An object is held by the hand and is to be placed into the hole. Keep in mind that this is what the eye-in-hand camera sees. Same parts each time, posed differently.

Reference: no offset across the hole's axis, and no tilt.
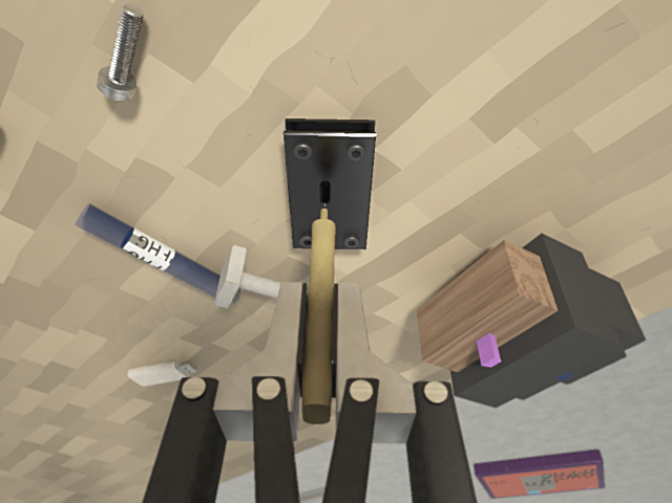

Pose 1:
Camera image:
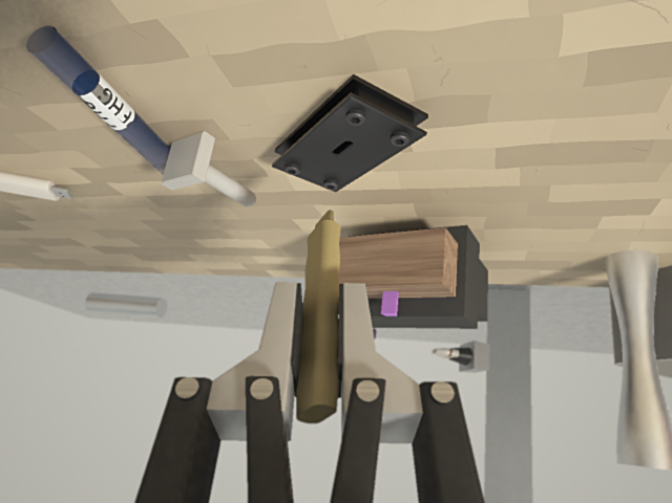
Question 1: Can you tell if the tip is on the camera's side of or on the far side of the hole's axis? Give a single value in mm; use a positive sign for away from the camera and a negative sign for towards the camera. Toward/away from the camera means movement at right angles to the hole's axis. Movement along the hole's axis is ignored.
+4.3
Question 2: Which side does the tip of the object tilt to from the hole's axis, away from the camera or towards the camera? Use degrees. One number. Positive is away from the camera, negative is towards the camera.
+22
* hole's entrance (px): [342, 148]
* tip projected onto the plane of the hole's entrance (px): [333, 155]

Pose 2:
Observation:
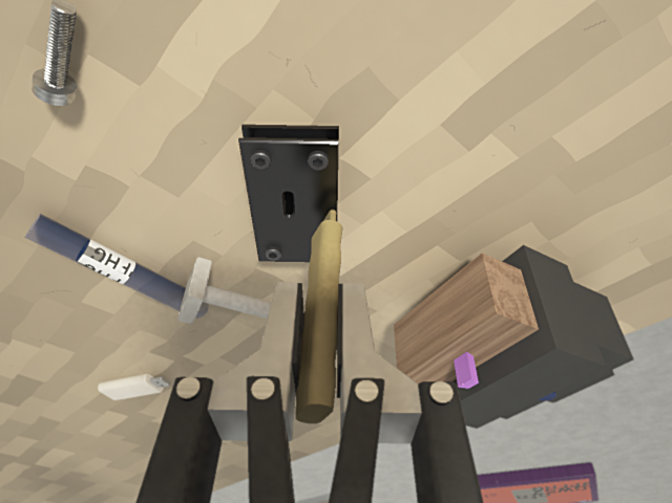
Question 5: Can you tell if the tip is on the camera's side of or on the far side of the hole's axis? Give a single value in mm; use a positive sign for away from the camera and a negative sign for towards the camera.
+4.0
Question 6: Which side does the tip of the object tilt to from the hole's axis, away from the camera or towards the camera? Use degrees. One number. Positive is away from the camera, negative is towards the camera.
0
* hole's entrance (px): [288, 204]
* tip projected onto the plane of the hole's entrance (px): [328, 217]

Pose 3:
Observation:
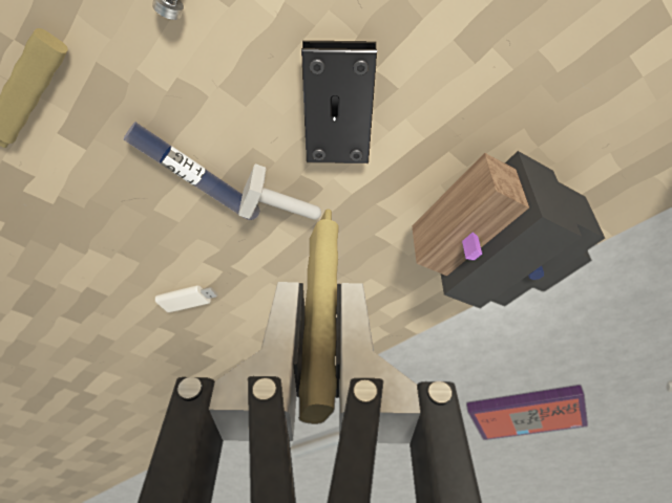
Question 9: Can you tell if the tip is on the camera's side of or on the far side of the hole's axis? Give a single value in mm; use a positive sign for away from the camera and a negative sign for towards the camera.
+0.5
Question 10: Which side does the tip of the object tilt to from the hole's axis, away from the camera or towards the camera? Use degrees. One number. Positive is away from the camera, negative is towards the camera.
0
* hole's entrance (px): [334, 107]
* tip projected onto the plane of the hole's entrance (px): [328, 108]

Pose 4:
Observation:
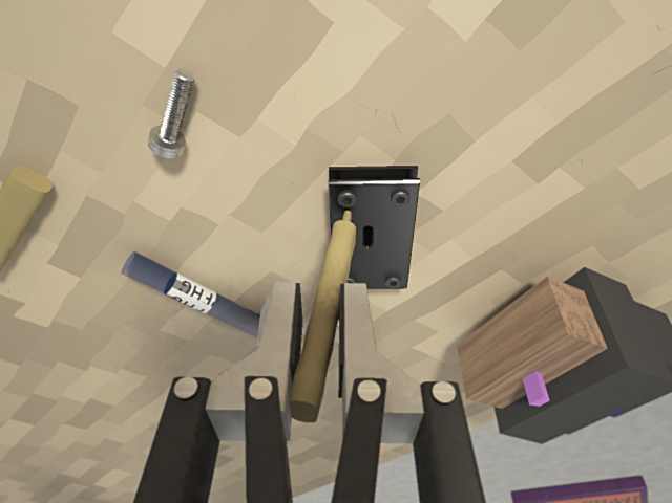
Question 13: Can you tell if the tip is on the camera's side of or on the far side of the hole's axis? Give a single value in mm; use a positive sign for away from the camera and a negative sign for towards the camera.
-9.7
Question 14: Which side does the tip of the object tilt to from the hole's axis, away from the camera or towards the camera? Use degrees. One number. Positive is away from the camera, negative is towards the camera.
0
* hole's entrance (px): [368, 237]
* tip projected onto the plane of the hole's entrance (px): [347, 215]
